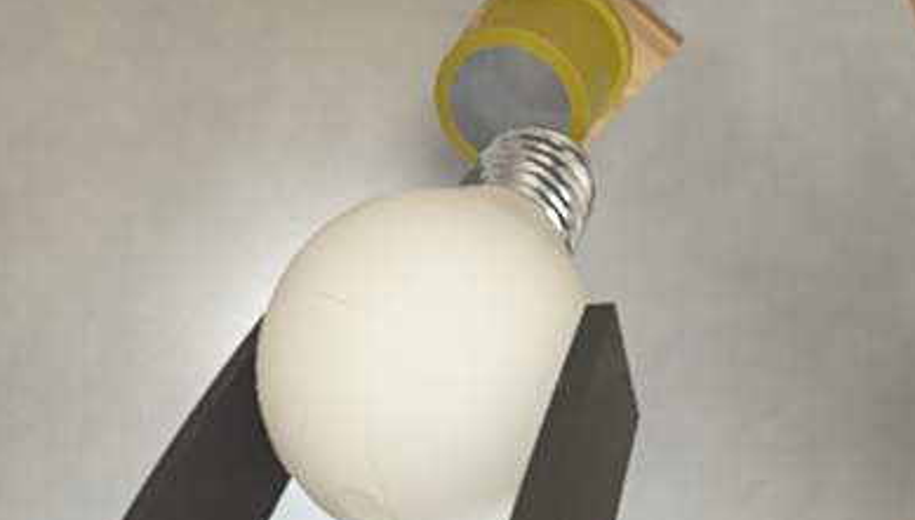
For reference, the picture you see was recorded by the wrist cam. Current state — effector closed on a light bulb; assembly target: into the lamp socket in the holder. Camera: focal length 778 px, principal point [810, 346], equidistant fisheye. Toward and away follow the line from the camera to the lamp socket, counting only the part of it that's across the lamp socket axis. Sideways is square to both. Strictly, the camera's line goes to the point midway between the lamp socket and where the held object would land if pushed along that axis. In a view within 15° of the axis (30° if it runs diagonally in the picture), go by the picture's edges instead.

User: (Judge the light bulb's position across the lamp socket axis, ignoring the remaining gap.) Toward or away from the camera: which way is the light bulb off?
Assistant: Away from the camera

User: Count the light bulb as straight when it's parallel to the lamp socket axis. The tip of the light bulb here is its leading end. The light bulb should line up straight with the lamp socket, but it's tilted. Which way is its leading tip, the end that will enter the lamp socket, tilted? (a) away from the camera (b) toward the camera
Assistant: a

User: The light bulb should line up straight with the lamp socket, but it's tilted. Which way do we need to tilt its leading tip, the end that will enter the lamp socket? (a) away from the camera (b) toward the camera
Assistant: b

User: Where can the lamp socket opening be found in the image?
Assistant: [508, 107]

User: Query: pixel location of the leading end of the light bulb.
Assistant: [539, 180]

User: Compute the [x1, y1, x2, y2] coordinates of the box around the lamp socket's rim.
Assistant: [449, 45, 571, 164]

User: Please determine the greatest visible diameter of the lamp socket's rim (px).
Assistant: 129 px

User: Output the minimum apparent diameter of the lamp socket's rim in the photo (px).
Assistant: 112 px

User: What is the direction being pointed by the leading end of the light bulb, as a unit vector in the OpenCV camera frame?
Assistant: [0.01, -0.64, 0.77]

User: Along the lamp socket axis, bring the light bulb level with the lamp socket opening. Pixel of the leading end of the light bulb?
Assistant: [552, 160]

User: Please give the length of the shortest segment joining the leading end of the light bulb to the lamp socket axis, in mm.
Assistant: 15.0 mm
